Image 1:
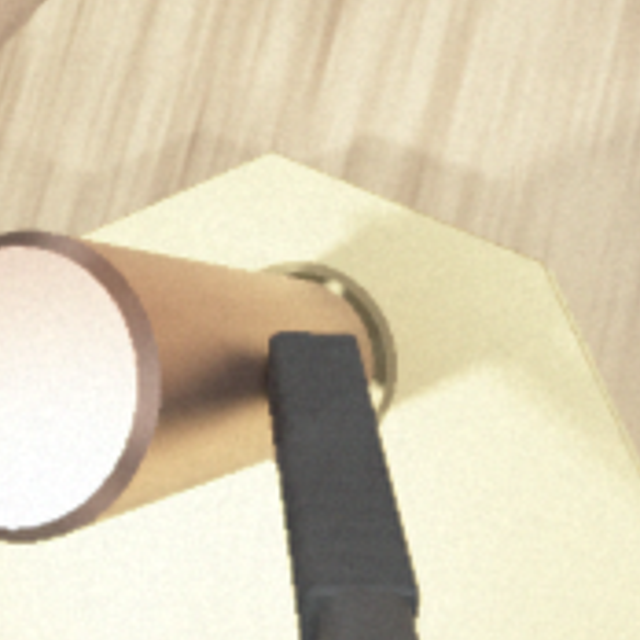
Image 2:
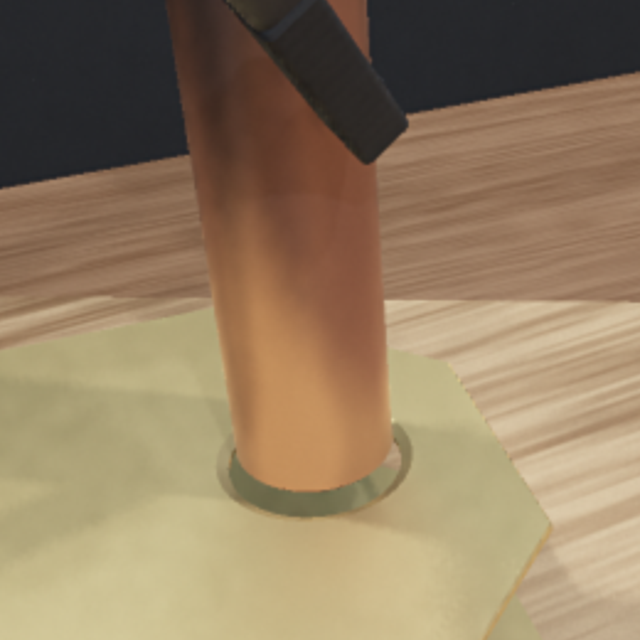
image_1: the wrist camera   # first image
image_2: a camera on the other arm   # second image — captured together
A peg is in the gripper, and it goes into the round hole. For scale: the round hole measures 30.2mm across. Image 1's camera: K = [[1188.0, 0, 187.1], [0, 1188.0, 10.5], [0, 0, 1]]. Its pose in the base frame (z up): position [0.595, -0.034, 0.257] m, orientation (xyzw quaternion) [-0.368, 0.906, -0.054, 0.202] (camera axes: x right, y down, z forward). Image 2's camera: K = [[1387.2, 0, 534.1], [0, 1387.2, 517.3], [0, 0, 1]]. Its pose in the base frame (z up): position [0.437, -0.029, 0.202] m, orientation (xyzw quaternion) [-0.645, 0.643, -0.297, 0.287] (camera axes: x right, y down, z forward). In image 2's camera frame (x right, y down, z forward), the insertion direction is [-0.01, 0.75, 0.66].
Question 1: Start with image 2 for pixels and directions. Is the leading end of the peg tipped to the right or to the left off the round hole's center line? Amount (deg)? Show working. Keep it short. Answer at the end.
Leading end at (315, 448)
50 mm back along its center line: (287, 188)
If it were straight, that would be at (285, 187)
The difference has a component of 2.0 px to the right
At about 6.72 px/mm, that's 2.0 / 6.72 = 0.3 mm
Its back end leans asin(0.3 / 50) = 0° that way
Final answer: 0°
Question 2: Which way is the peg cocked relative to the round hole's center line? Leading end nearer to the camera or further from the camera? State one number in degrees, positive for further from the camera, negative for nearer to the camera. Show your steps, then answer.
If it were straight, the peg would be seen about 52° from end-on
It's seen about 52° from end-on
Its back end leans 52 - 52 = 0°
Final answer: 0
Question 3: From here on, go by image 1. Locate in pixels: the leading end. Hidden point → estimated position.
(295, 360)
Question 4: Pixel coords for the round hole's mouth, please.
(298, 362)
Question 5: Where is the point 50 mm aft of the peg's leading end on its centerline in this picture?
(205, 367)
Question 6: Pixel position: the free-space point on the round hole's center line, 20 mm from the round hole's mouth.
(267, 365)
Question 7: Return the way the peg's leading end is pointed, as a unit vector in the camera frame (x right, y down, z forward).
[0.32, 0.25, 0.91]
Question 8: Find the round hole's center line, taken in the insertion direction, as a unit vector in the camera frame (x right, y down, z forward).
[0.33, 0.25, 0.91]
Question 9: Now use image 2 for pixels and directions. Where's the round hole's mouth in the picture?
(314, 457)
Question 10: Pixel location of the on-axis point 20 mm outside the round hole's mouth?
(304, 362)
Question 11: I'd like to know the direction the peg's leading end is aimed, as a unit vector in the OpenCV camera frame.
[-0.02, 0.75, 0.66]
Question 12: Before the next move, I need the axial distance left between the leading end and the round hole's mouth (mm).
1.8 mm
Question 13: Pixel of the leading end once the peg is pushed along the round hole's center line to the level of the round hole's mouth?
(316, 456)
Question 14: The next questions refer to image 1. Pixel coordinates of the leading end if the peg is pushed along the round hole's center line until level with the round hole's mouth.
(298, 360)
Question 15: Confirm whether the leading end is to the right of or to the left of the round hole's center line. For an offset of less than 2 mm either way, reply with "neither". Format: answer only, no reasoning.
neither
